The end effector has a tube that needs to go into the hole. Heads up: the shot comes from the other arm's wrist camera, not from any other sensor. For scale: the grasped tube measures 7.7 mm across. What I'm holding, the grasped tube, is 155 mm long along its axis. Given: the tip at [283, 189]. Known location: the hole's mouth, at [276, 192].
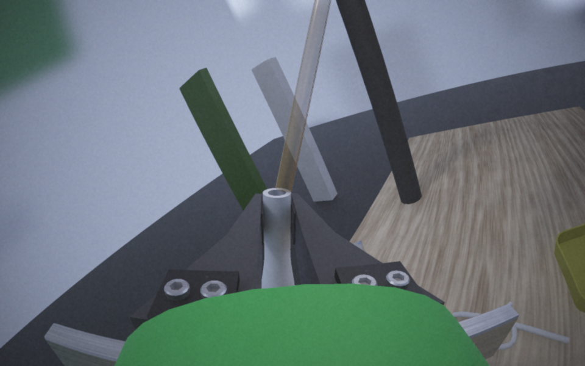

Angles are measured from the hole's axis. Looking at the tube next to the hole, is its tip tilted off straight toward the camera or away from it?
Its tip is tilted off toward the camera.
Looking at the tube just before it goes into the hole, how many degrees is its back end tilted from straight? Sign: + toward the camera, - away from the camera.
-3°
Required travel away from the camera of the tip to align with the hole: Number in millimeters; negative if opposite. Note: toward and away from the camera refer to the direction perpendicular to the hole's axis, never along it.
-2
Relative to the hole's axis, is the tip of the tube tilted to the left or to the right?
Left
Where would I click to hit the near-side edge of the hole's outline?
[276, 195]
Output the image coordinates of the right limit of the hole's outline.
[286, 192]
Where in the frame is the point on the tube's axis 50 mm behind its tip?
[305, 82]
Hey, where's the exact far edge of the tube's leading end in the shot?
[283, 187]
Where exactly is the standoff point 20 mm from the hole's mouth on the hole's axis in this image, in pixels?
[276, 150]
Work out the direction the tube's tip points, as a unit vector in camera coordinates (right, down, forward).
[-0.20, 0.95, 0.23]
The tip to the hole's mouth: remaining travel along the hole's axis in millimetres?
1 mm
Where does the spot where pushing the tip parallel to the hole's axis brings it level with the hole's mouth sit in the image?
[283, 191]
